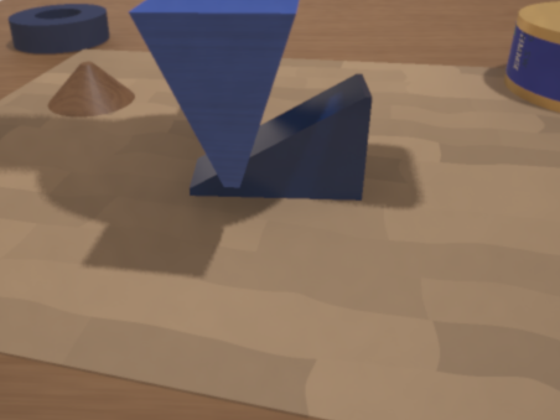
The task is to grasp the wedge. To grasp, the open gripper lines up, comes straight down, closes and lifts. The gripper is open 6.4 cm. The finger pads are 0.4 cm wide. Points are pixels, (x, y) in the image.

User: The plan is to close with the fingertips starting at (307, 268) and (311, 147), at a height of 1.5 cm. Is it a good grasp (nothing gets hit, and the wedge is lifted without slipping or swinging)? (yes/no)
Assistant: no
